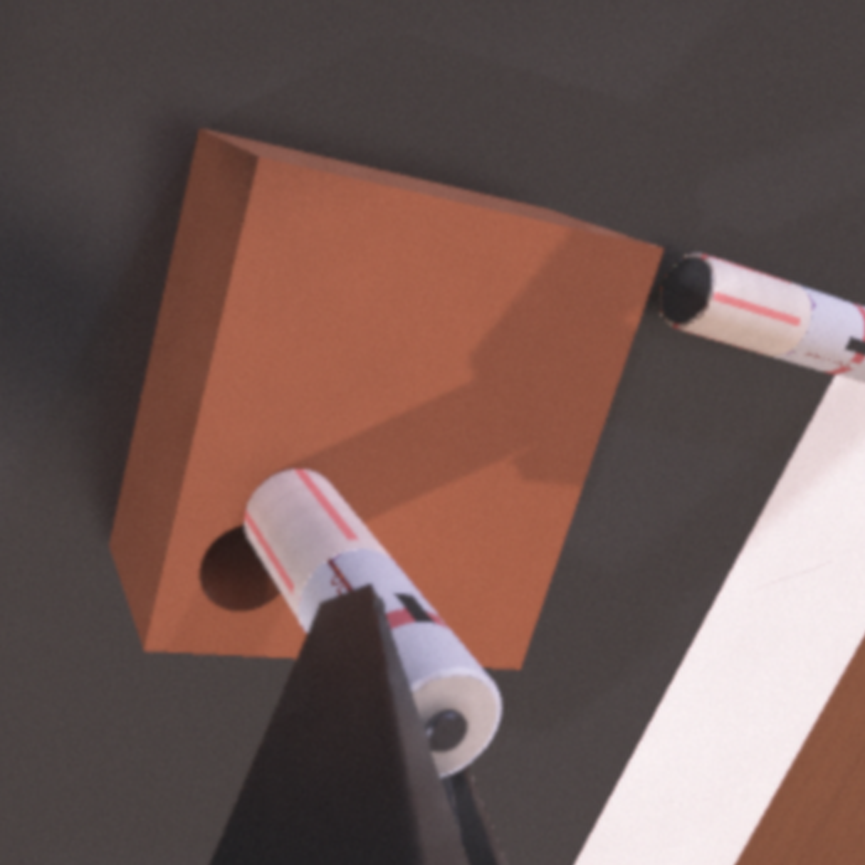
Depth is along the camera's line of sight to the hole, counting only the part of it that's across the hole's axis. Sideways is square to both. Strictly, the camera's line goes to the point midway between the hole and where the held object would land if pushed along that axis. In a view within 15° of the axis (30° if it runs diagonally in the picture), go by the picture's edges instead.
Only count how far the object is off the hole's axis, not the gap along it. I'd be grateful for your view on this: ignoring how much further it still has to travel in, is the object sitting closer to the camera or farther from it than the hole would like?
closer

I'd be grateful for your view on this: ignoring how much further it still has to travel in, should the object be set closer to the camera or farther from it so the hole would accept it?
farther

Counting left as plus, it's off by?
-9.7 mm

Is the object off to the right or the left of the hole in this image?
The right

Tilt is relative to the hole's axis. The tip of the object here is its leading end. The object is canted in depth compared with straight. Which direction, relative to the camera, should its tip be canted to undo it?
Away from the camera

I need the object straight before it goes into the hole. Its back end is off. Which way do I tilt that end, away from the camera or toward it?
Toward the camera.

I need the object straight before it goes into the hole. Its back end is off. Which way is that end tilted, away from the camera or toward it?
Away from the camera.
